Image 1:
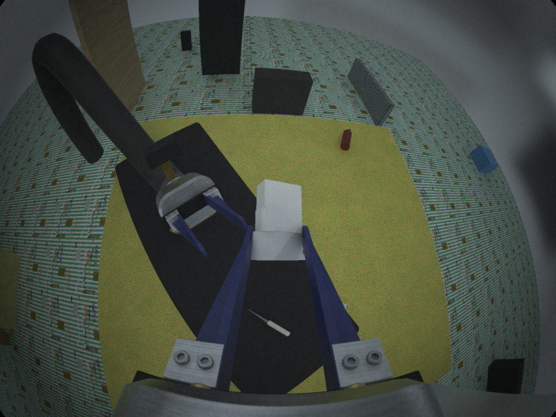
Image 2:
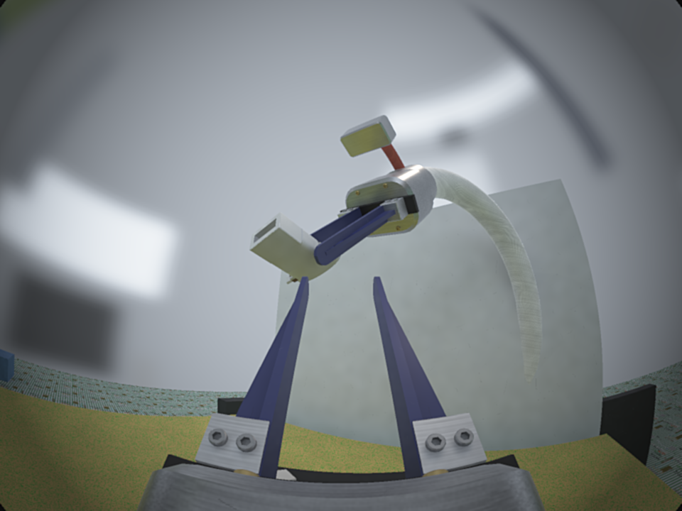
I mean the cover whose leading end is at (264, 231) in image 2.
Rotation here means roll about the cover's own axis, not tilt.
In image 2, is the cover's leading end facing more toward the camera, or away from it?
Toward
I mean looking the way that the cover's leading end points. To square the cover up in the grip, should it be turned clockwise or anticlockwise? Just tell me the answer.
Anticlockwise
